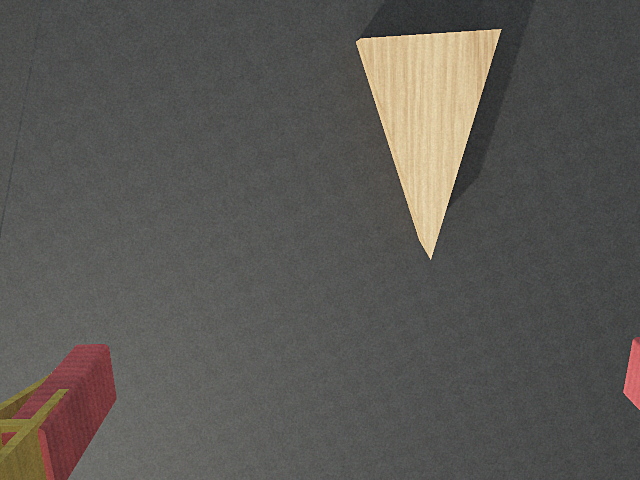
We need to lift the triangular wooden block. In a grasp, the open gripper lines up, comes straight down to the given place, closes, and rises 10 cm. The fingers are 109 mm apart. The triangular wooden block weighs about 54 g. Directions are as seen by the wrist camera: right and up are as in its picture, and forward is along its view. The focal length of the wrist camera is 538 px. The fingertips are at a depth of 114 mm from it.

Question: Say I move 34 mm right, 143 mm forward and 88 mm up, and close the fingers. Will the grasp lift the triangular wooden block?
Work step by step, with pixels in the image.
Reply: Open fingertips: (300, 114) and (528, 111)
Their height above the table: 8 mm
Way in: clear.
The fingers overlap it by 22 mm from their tips.
Width at the pads: 42 mm
Once gripped, the pads press on it about 15° from head-on.
Weight: about 54 g
Center of mass: (424, 112), 1 mm horizontally from the middle of where it's gripped
The pads can hold that.
Answer: Yes

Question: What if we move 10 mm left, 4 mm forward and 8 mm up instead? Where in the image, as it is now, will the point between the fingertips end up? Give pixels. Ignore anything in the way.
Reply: (322, 327)

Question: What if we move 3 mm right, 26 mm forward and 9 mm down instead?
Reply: (371, 379)
